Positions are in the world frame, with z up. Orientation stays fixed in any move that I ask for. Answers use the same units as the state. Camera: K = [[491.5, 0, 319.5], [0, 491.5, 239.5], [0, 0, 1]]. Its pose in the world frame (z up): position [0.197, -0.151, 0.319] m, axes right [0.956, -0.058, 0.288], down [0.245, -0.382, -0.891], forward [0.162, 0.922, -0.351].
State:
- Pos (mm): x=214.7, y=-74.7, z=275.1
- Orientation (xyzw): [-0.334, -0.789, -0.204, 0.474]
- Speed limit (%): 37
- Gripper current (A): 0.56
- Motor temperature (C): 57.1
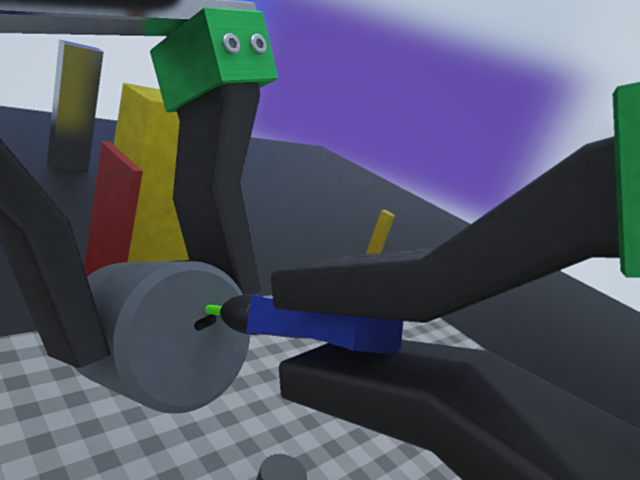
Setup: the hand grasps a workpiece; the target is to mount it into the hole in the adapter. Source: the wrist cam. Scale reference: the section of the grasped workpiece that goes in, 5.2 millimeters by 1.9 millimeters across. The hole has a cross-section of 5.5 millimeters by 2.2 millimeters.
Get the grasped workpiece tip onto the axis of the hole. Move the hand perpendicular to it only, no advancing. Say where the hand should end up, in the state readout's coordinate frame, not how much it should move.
x=213.7, y=-77.0, z=273.0
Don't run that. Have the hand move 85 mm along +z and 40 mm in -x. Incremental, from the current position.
x=-40.0, y=0.0, z=85.0
